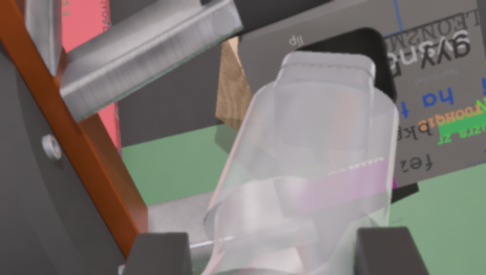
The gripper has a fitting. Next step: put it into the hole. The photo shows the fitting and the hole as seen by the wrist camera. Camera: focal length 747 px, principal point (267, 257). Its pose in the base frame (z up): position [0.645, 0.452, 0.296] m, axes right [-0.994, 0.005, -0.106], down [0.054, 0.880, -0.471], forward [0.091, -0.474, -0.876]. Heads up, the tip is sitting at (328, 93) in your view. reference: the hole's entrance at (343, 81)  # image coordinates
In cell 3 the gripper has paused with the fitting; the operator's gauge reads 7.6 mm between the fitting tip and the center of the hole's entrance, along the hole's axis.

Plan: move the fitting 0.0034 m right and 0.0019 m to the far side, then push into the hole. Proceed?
No. Tilt the fitting's rear end 11° right, pivoting on its tip. Turn it 17° counterclockwise, as seen from its rear end. Then make that move, and guide it straight in.

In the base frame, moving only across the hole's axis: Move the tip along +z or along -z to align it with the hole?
-z

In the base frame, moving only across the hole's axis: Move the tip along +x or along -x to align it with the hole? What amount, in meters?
-x, 0.0036 m

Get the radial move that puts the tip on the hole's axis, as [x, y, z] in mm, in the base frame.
[-3.6, 0.4, -1.4]

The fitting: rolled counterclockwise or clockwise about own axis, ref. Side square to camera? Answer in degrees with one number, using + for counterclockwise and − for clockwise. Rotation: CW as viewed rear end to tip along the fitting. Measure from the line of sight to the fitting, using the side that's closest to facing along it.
11

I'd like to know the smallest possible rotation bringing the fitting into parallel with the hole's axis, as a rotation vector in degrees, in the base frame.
[2, -4, 10]

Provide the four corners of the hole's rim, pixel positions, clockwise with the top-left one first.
(286, 54), (377, 25), (397, 107), (312, 132)

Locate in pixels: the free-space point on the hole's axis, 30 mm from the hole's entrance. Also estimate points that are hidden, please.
(359, 157)

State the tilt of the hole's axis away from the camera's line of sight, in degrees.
25°

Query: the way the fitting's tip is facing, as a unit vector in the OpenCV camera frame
[0.18, -0.65, 0.74]

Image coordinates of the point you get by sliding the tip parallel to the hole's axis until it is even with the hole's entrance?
(325, 76)

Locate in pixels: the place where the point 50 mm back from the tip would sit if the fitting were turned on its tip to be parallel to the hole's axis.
(354, 251)

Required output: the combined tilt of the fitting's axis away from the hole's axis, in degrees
11°
